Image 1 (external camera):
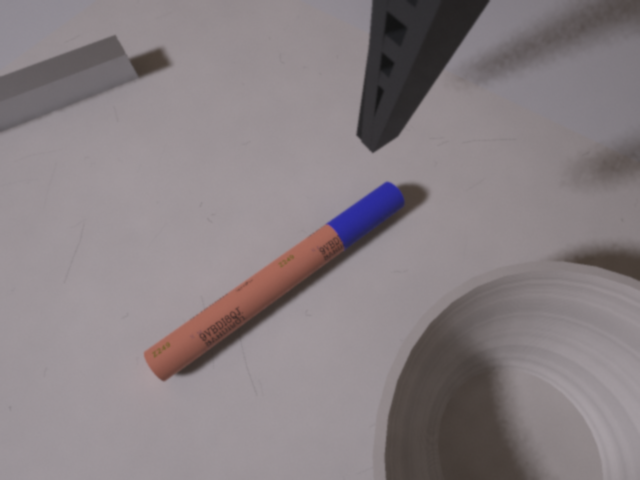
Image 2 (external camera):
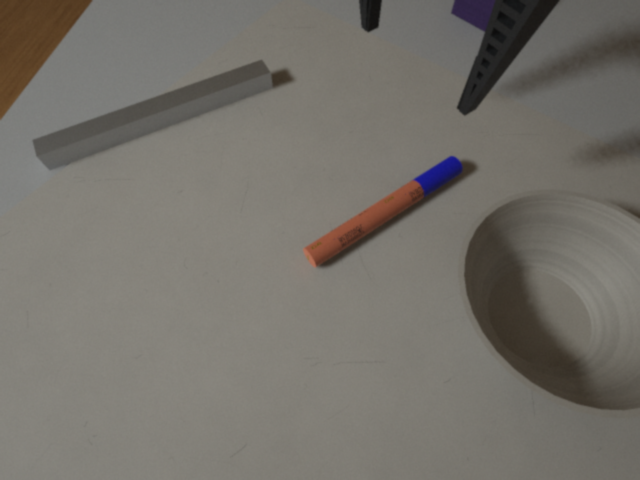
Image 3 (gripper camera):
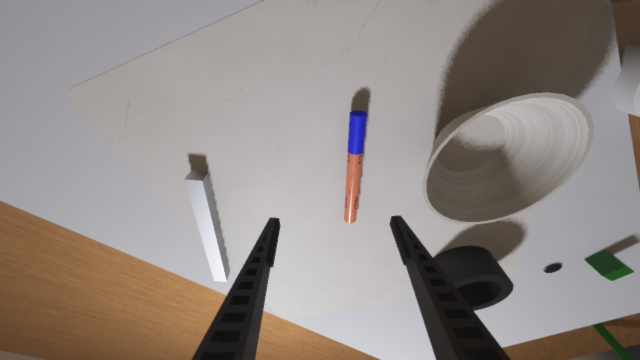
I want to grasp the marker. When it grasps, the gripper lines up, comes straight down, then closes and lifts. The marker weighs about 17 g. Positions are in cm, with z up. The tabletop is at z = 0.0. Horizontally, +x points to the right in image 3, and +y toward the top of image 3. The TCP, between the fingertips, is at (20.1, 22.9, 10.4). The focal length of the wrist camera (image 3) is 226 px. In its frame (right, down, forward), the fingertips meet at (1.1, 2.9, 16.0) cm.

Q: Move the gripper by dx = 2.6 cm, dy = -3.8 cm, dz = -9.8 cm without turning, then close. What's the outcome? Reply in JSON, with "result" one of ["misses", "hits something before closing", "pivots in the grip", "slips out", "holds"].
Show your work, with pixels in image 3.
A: Open fingertips: (317, 182) and (384, 181)
Their height above the table: 0.7 cm
Way in: clear.
The fingers overlap it by 0.9 cm from their tips.
Width at the pads: 1.5 cm
Once gripped, the pads press on it head-on.
Weight: about 17 g
Center of mass: (353, 174), 1.2 cm horizontally from the middle of where it's gripped
The pads can hold that.
Answer: {"result": "holds"}

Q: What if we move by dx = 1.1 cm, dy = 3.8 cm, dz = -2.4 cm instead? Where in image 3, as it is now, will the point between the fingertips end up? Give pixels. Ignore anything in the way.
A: (351, 156)

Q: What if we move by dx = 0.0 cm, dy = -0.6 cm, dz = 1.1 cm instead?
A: (335, 238)
